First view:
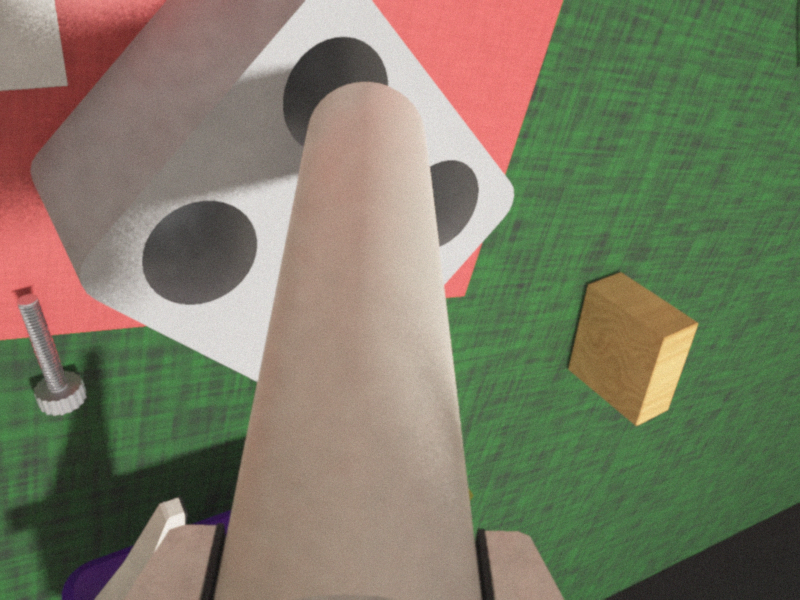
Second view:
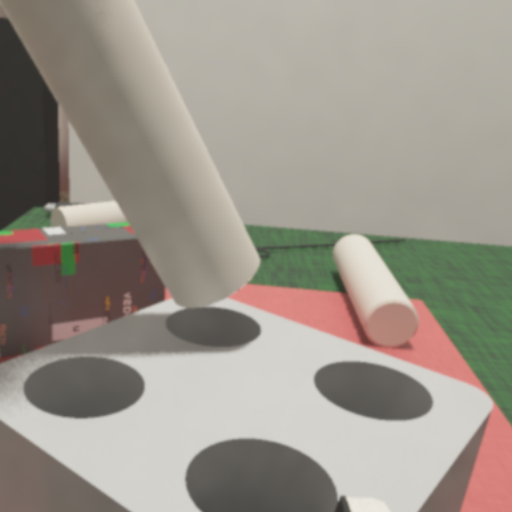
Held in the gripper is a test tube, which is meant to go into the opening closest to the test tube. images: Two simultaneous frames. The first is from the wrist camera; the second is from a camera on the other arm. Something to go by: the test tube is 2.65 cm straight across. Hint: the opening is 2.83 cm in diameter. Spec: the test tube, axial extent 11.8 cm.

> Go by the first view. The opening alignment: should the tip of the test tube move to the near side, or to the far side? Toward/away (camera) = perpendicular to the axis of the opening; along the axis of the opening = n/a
near side

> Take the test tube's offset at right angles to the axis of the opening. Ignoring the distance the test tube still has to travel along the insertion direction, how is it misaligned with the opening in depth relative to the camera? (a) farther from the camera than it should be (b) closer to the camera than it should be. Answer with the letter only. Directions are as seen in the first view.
a

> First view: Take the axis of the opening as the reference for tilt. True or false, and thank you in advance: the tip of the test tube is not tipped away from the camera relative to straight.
False

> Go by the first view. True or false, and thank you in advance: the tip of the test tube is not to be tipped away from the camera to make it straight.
True

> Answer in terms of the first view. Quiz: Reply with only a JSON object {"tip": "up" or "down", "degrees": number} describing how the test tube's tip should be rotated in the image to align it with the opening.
{"tip": "down", "degrees": 20}

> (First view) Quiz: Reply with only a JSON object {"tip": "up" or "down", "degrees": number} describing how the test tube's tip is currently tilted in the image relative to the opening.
{"tip": "up", "degrees": 20}

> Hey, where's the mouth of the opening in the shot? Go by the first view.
(337, 98)

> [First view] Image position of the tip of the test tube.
(366, 138)

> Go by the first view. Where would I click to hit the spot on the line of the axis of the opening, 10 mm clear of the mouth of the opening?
(358, 112)

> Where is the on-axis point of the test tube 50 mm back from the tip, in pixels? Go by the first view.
(362, 262)

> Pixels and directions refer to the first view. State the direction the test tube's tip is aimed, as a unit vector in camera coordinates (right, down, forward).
[-0.02, -0.60, 0.80]

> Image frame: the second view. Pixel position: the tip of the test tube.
(217, 280)

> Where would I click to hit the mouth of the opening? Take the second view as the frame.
(213, 325)

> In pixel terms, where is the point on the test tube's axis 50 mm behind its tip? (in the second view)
(128, 116)

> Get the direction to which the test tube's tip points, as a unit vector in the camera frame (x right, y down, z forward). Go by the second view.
[0.46, 0.78, 0.43]

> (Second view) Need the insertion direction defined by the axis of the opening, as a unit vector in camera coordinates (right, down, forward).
[-0.06, 0.92, 0.39]

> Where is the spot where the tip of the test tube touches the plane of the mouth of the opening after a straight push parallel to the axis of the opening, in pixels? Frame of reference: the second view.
(212, 331)

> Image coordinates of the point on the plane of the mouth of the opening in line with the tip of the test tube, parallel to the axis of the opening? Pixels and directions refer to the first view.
(334, 114)

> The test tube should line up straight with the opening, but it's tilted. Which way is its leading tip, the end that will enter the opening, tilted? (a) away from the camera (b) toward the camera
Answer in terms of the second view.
a

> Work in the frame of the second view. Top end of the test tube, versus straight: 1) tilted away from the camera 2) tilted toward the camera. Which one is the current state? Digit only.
2

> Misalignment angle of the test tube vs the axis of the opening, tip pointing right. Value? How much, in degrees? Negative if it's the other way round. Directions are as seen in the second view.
30
